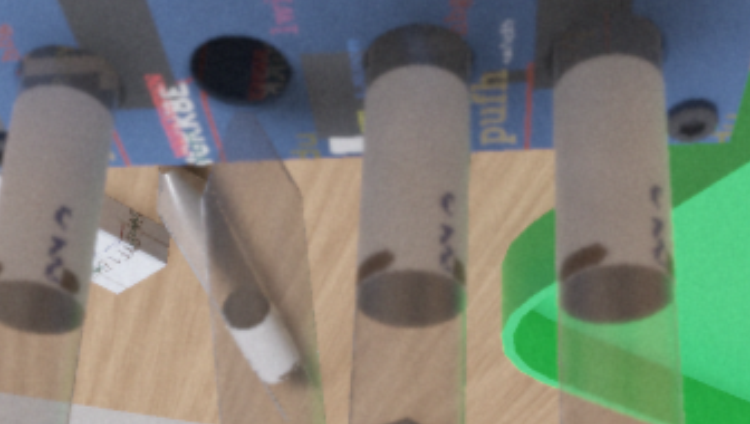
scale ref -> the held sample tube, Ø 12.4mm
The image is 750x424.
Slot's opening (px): (240, 75)
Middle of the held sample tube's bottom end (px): (243, 118)
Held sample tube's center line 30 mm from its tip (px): (265, 345)
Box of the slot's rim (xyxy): [188, 37, 292, 111]
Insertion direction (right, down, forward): [0.06, -0.93, 0.37]
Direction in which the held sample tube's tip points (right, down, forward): [-0.10, -0.97, 0.21]
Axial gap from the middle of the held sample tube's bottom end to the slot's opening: 0.0050 m
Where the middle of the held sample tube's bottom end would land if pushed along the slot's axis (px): (246, 85)
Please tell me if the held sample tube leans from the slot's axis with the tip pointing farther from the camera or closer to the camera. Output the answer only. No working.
Closer
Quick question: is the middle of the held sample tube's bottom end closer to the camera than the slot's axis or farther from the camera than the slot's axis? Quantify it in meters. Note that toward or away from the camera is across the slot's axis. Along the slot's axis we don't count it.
Farther, 0.0016 m
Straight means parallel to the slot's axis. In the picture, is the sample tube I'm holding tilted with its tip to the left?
Yes
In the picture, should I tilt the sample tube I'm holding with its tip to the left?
No
